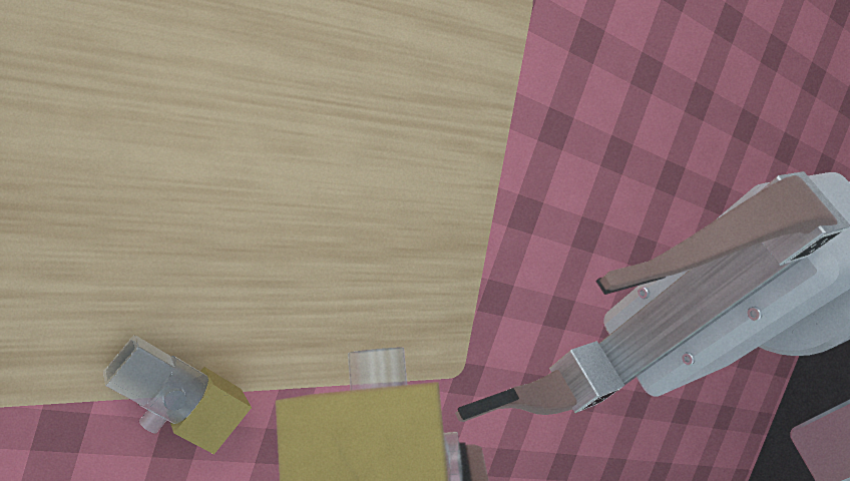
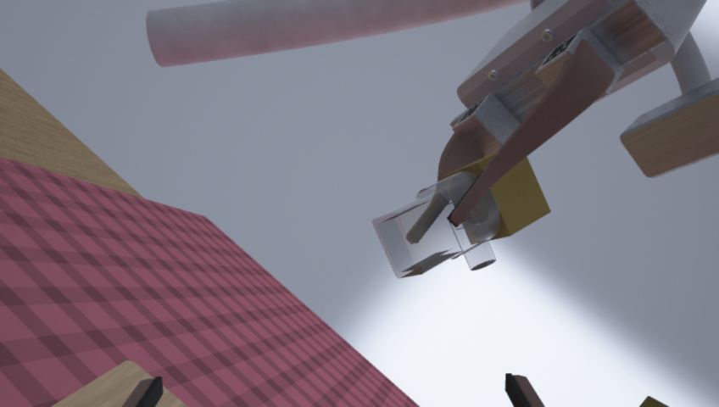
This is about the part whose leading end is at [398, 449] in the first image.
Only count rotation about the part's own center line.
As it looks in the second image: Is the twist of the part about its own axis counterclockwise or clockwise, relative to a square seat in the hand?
Clockwise
